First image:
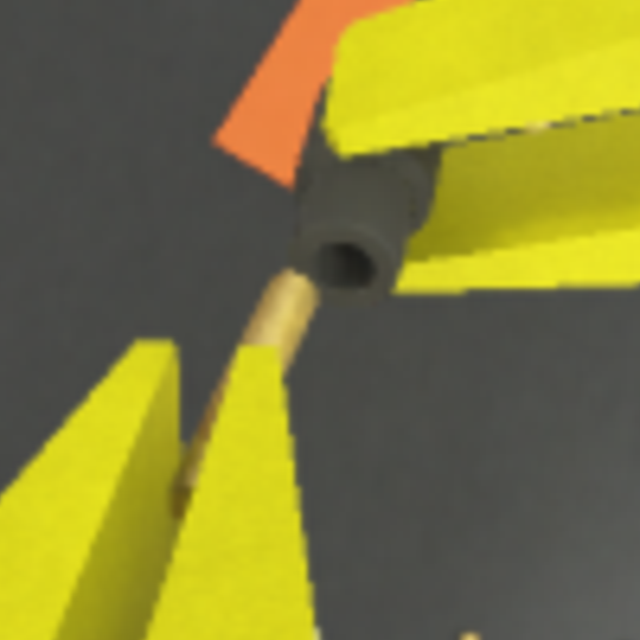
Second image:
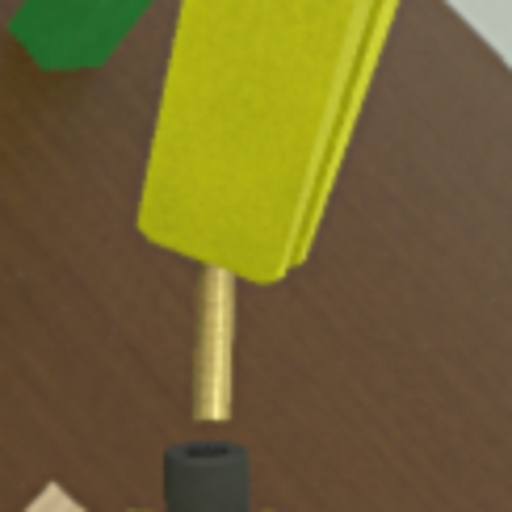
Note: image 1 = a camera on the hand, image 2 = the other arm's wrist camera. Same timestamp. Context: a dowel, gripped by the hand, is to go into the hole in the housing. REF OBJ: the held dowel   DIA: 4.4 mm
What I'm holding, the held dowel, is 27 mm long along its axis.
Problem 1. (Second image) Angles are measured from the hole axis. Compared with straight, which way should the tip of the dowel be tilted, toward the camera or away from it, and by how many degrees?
Away from the camera, 6°
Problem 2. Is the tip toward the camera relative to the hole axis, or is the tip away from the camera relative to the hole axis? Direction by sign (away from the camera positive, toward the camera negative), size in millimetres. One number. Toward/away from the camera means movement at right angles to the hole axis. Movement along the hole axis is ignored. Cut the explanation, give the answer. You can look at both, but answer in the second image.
3.8
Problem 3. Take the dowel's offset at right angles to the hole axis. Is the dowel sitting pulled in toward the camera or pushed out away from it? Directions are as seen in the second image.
Pushed out away from the camera, 3.8 mm.
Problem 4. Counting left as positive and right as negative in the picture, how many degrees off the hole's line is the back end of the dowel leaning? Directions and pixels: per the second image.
-4°
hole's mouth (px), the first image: [343, 268]
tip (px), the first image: [294, 290]
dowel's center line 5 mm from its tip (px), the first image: [277, 327]
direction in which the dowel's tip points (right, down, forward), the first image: [0.25, -0.47, 0.85]
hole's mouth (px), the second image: [205, 450]
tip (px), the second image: [210, 420]
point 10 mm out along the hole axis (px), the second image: [202, 365]
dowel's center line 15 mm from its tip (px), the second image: [214, 292]
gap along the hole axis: 2.6 mm
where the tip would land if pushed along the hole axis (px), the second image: [211, 441]
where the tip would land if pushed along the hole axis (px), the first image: [300, 271]
